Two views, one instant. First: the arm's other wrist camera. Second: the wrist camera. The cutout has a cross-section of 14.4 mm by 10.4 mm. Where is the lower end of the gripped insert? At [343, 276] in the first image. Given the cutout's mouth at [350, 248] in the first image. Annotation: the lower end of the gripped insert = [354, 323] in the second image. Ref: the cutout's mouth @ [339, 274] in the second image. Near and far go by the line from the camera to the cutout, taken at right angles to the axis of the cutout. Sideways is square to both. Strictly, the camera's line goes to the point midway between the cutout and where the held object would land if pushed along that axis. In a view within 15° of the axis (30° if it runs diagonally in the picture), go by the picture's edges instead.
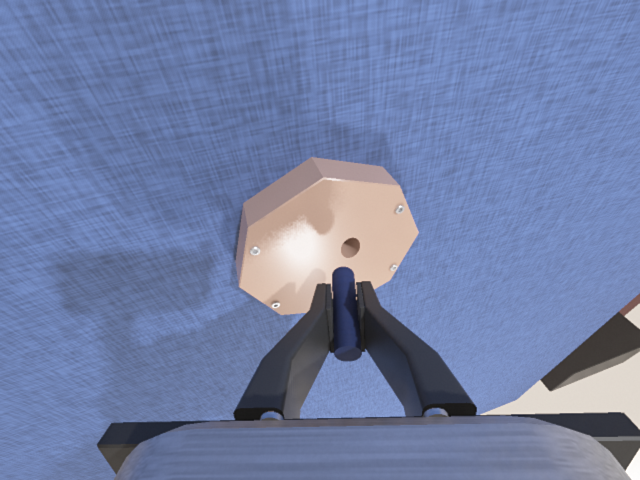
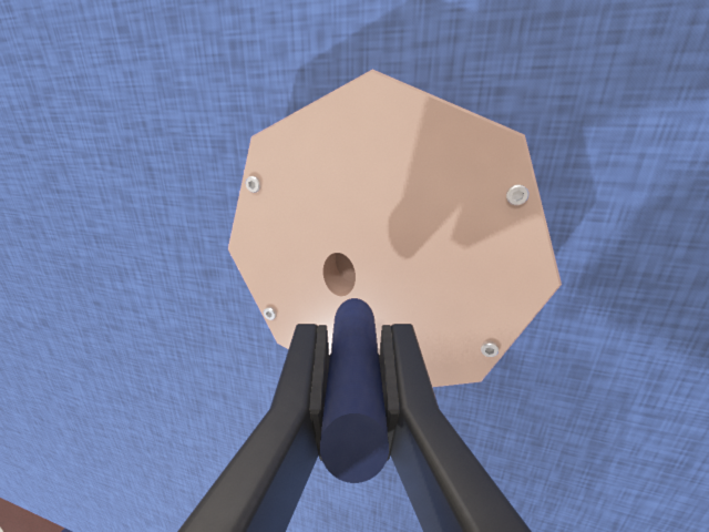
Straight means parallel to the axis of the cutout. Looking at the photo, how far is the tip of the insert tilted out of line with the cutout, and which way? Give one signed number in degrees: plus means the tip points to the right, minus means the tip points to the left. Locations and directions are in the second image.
-13.7°
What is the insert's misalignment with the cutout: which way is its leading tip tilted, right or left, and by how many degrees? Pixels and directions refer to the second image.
Left, 13.7 degrees
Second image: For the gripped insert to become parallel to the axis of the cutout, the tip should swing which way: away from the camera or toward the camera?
toward
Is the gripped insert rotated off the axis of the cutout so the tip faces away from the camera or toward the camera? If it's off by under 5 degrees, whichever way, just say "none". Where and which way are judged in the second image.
away
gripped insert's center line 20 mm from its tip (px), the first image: [345, 316]
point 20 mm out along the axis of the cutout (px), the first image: [366, 277]
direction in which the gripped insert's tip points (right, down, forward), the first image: [0.00, -0.72, 0.69]
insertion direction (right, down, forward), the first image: [-0.29, -0.65, 0.70]
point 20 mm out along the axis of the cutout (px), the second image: [311, 307]
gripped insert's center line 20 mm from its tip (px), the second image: [354, 379]
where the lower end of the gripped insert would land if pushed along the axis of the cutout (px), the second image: [372, 290]
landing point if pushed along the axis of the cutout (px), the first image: [330, 248]
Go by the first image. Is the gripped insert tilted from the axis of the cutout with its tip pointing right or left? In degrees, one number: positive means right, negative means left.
17.0
